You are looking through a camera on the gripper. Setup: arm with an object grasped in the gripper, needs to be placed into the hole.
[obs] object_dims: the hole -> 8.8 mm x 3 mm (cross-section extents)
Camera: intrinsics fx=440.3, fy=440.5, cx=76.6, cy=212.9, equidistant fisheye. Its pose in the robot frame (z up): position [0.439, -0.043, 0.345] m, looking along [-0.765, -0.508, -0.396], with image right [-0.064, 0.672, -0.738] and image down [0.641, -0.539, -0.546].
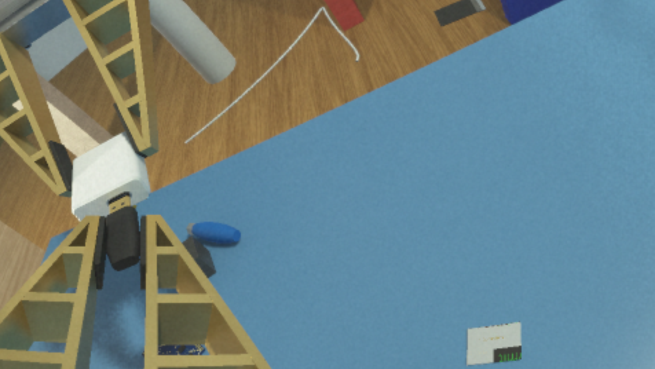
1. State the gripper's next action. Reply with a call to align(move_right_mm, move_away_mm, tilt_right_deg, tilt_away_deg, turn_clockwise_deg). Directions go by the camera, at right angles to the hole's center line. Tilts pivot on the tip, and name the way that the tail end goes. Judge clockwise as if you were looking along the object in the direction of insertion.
align(-0.1, 0.1, 0, 0, 0)

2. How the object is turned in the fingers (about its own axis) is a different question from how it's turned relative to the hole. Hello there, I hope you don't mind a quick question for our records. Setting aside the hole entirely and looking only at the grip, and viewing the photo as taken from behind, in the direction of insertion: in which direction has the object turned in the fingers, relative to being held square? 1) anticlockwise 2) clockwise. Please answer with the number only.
1

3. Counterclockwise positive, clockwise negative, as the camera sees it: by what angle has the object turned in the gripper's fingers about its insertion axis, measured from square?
28.1°

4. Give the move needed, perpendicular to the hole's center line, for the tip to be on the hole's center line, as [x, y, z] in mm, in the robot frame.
[0.0, -0.1, -0.1]

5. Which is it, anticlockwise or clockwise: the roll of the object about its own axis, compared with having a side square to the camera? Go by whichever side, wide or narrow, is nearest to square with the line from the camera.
Anticlockwise

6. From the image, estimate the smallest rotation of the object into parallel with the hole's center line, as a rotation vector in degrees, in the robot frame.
[0, 0, 0]
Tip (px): x=119, y=201
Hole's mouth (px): x=119, y=199
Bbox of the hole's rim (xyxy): [108, 192, 130, 205]
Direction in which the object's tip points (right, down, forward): [0.01, -0.67, 0.74]
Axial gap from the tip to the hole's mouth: 1.7 mm
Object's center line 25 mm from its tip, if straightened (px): x=124, y=254
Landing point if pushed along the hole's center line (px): x=119, y=198
